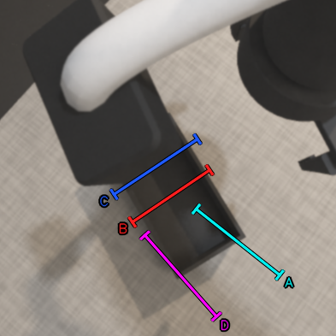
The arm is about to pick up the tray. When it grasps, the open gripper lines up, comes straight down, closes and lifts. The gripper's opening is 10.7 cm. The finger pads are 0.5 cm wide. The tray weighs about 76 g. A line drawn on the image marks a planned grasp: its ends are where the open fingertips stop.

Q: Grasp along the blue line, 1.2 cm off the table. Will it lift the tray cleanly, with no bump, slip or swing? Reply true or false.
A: true
